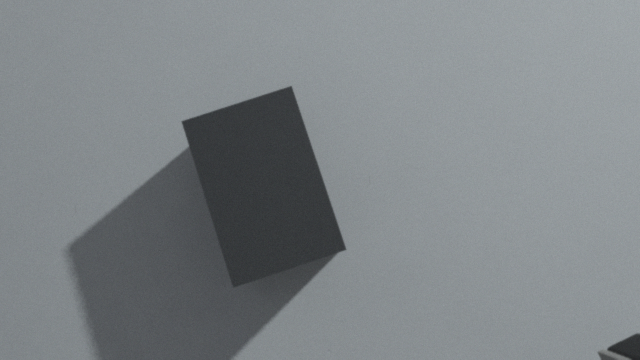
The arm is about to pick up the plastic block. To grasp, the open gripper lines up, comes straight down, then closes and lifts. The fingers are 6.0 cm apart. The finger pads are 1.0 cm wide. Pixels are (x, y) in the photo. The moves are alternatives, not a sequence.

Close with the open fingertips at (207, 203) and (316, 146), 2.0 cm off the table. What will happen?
It's held firmly, and lifts cleanly.

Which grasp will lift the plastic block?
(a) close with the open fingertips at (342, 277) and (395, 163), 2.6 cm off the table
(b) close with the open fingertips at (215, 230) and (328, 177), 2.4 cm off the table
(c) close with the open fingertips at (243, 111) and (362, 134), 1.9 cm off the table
(b)

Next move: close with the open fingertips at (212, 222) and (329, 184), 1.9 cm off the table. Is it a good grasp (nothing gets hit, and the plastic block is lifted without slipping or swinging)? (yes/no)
yes

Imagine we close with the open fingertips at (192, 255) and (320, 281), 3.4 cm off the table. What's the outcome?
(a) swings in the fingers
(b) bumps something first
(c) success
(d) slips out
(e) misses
d

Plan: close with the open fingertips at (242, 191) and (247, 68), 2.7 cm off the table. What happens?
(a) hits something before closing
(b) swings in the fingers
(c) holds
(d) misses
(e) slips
a

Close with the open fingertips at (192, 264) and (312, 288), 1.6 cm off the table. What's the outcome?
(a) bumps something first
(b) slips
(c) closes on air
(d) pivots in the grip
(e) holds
b
